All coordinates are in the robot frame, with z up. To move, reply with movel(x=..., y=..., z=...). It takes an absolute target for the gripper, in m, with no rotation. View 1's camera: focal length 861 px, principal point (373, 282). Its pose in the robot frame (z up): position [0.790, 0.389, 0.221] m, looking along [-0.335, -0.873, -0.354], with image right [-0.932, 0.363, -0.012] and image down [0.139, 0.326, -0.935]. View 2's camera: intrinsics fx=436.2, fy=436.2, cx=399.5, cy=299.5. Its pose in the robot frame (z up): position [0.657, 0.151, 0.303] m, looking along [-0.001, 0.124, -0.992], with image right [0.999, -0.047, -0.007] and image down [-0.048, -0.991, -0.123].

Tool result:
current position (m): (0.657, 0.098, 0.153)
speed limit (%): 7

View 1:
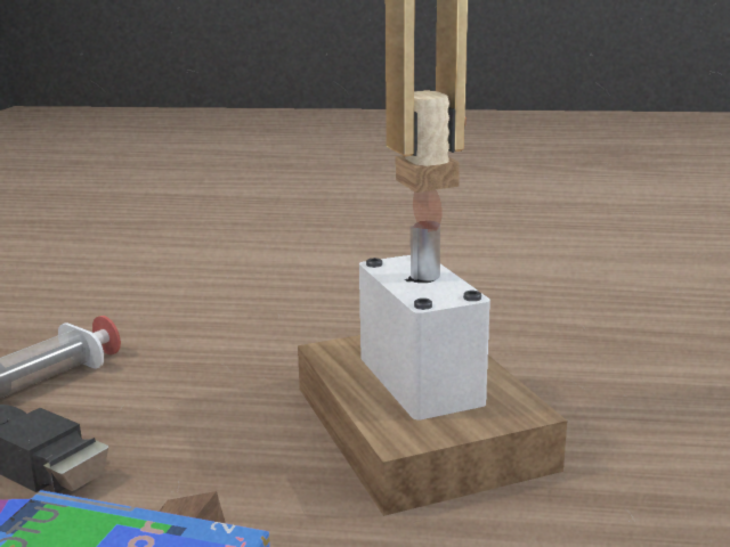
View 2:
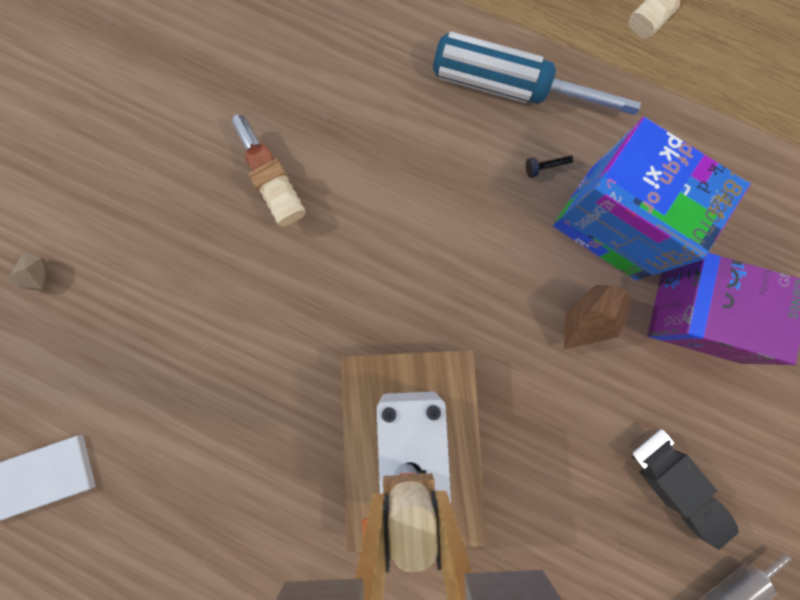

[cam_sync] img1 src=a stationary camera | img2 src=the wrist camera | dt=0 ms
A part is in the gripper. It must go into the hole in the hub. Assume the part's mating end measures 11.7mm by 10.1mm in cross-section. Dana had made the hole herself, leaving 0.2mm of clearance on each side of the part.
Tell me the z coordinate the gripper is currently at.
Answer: 0.153
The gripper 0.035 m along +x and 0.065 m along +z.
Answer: movel(x=0.692, y=0.098, z=0.218)
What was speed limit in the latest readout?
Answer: 7%
